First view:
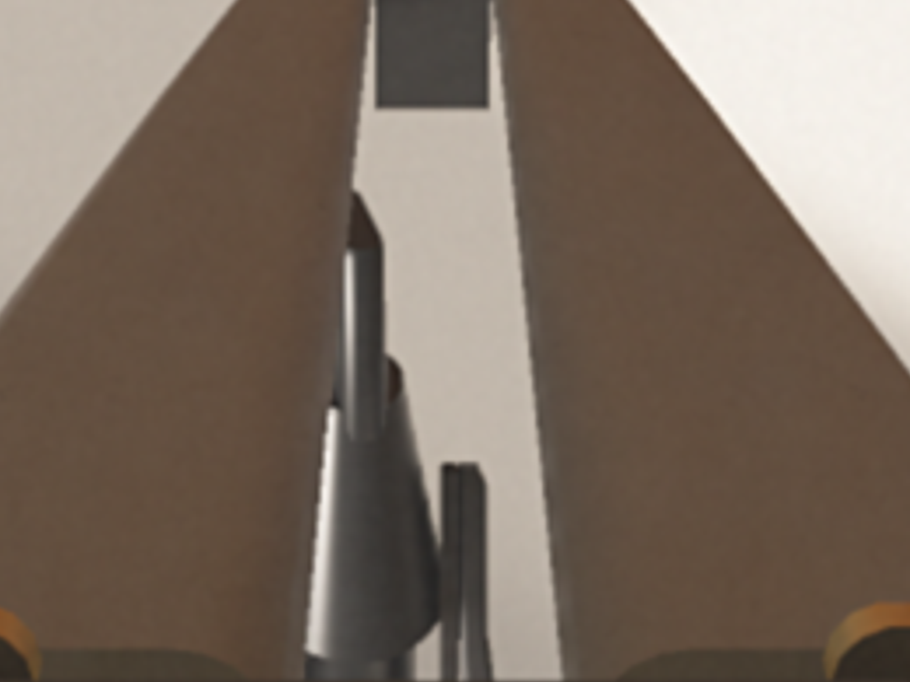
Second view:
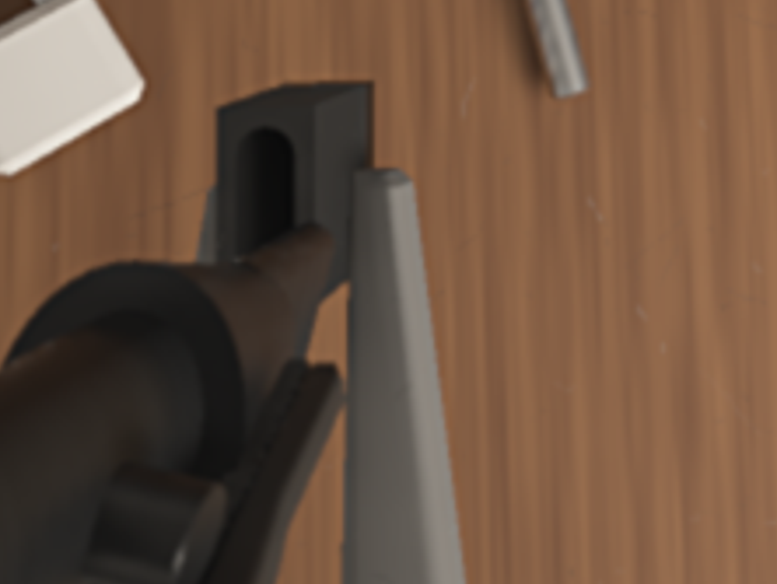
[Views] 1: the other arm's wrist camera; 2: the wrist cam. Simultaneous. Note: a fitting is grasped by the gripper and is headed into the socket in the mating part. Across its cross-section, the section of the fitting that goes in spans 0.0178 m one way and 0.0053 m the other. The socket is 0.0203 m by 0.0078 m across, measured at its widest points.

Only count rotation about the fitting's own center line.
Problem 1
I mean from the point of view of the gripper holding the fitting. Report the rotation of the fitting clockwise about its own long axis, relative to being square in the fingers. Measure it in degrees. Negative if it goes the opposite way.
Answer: 14

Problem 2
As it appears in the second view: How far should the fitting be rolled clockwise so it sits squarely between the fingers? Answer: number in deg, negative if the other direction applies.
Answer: -14

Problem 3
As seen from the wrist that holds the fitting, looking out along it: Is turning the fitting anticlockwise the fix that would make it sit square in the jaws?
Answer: Yes

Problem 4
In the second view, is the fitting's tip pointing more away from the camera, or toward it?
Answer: Away
